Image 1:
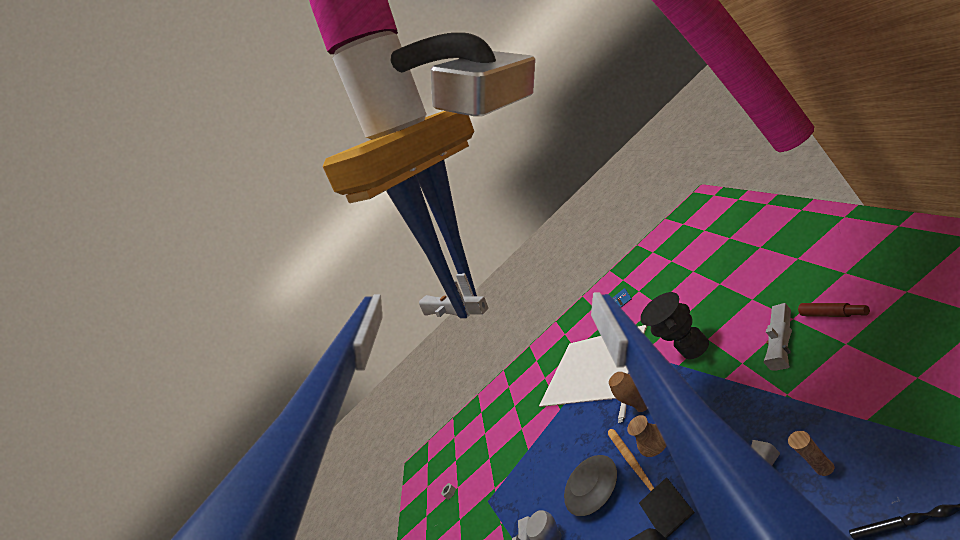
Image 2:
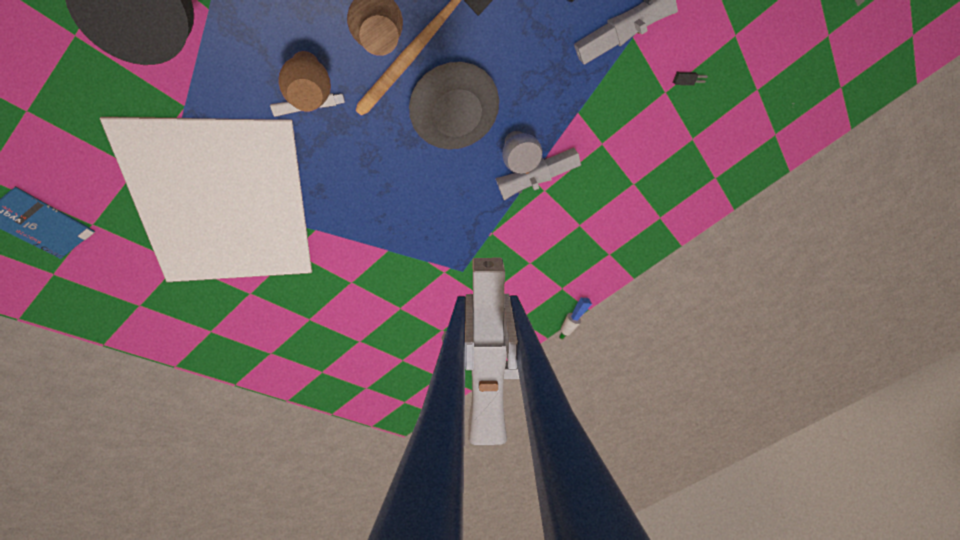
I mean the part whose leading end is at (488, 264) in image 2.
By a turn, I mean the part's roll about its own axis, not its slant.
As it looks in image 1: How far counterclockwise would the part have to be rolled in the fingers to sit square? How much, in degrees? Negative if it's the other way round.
-1
